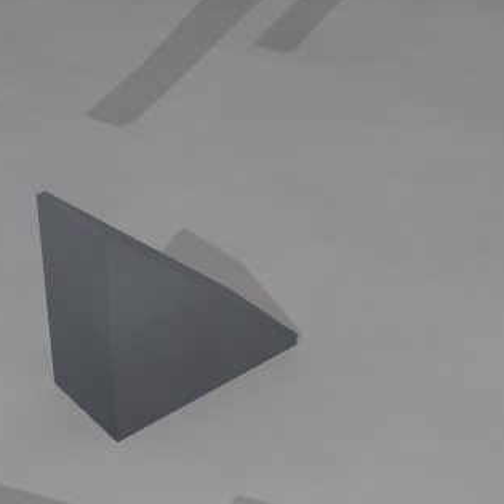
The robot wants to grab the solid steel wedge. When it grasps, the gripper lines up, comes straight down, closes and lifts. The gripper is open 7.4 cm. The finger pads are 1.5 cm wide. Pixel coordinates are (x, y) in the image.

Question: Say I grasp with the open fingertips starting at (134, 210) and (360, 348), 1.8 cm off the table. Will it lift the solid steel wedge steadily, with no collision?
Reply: No.
